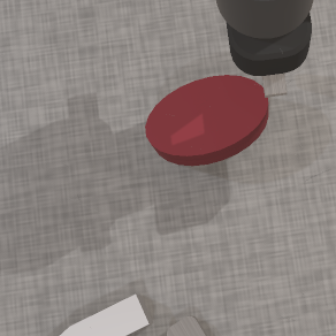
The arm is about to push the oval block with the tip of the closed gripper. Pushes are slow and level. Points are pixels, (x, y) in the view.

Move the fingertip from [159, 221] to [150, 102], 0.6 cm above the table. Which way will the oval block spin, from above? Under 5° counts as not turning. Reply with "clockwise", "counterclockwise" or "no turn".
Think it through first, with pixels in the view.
In the view, it goes mostly up.
The center of mass is at [209, 121]. Projected to the push's height, it's at [210, 126].
The push's line passes left of the center of mass.
Pushing up, left of the center of mass, turns it clockwise.
Answer: clockwise
